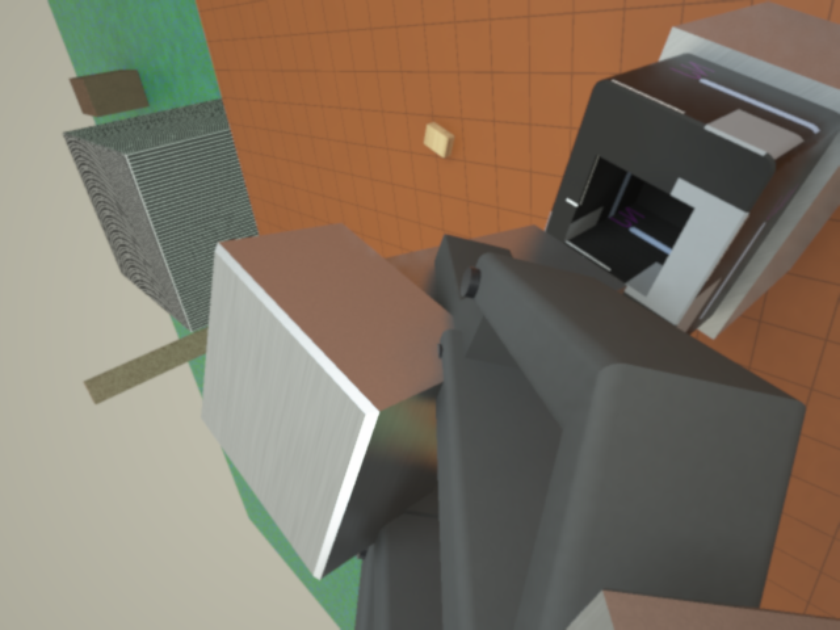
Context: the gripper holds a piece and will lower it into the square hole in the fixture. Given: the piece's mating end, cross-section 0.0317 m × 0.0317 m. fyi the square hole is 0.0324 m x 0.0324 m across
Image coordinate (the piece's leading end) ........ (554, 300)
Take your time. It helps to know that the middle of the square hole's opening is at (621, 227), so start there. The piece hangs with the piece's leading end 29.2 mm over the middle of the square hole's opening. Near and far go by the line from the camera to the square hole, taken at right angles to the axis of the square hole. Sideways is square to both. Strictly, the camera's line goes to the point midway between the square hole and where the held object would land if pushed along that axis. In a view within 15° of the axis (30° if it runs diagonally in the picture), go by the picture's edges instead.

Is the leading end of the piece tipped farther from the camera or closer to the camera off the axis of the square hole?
Farther
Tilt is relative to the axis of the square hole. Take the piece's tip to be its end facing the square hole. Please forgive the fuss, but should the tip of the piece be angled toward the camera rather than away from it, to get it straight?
Yes
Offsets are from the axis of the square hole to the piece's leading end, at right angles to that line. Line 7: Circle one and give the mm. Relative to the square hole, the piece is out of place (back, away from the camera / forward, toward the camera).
Back, away from the camera, 10 mm
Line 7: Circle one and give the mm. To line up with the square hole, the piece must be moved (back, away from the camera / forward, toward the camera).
Forward, toward the camera, 10 mm
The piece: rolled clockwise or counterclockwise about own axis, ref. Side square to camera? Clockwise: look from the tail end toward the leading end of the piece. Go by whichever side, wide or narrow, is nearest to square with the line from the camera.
Counterclockwise
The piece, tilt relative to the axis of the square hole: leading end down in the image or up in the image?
Down
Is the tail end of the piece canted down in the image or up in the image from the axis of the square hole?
Up
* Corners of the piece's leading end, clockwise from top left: (534, 224), (627, 285), (573, 374), (494, 311)
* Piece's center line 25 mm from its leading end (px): (502, 321)
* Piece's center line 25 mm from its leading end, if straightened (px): (496, 336)
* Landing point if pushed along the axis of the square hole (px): (611, 264)
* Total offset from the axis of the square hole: 13 mm
